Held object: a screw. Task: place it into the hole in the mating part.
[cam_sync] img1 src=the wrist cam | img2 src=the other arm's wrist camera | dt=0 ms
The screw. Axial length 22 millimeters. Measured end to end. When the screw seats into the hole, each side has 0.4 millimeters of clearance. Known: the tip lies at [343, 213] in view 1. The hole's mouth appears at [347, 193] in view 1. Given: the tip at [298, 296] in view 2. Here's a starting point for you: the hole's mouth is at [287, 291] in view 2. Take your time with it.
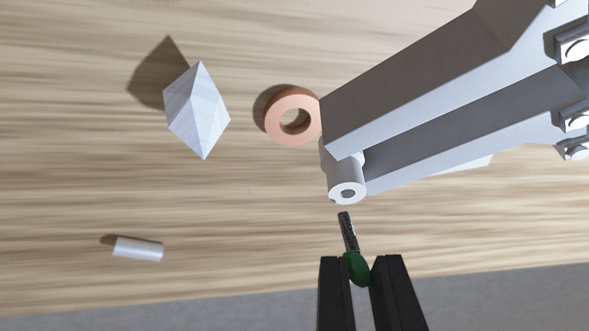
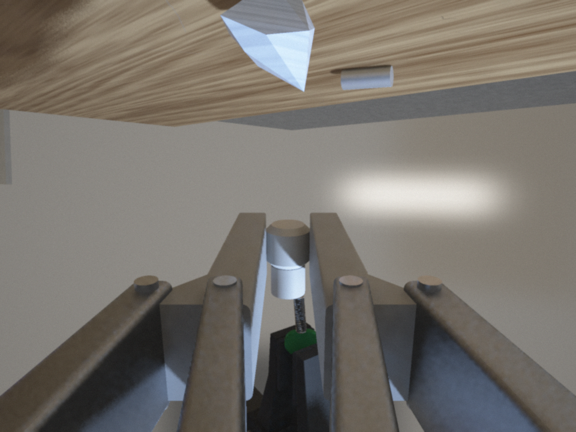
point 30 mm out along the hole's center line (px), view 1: [364, 295]
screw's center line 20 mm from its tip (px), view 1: [360, 278]
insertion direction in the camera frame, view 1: [-0.02, -0.75, 0.66]
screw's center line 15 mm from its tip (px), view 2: [301, 336]
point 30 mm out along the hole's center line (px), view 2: [287, 368]
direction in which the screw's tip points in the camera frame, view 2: [-0.08, -0.98, -0.20]
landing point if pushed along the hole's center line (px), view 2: [298, 286]
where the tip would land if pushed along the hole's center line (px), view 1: [341, 203]
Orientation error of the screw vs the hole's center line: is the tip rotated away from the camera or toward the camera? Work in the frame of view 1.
toward
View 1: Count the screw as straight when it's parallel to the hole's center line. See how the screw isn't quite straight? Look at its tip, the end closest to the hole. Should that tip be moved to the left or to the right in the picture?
Right
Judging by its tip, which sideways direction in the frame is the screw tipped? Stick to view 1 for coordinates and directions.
Left
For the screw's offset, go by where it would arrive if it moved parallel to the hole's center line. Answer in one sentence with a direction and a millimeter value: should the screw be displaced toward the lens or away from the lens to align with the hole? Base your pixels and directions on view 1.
It should be displaced 5.0 mm toward the lens.
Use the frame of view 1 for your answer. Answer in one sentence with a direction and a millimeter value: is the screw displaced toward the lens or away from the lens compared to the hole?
It is displaced 5.0 mm away from the lens.
